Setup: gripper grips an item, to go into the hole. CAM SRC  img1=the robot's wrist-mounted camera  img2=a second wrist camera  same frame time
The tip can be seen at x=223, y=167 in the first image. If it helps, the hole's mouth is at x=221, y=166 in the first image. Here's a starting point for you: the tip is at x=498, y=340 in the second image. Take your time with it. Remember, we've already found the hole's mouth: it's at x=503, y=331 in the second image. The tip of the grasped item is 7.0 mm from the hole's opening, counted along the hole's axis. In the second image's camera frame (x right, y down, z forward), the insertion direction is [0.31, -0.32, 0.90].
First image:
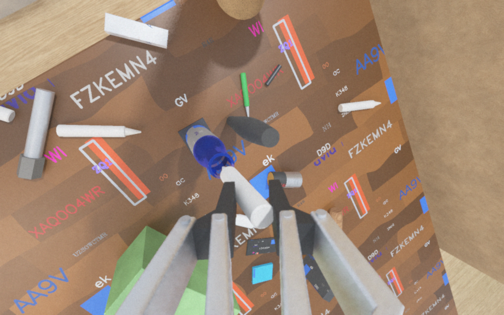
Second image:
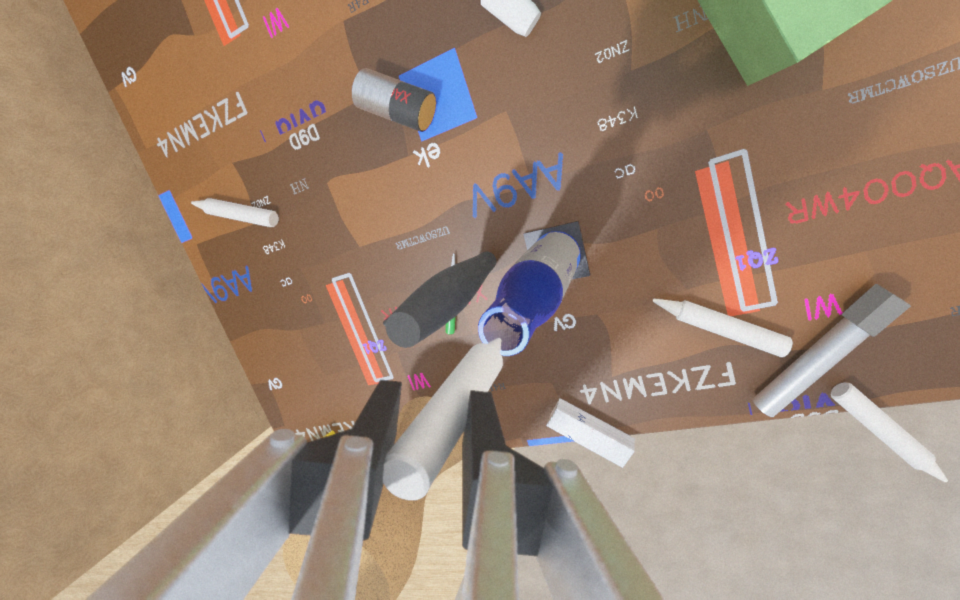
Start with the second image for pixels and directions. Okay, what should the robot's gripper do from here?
It's lined up and straight, so guide it straight in.
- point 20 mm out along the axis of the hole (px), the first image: x=227, y=173
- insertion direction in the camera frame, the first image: [-0.34, -0.25, 0.91]
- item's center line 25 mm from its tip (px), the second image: x=479, y=367
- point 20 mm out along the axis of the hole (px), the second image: x=489, y=351
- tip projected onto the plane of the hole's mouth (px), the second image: x=503, y=333
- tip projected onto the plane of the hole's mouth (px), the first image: x=221, y=165
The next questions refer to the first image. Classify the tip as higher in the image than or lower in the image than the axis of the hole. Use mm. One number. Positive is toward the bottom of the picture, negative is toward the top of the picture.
-0.7
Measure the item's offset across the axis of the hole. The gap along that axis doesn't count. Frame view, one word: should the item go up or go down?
down
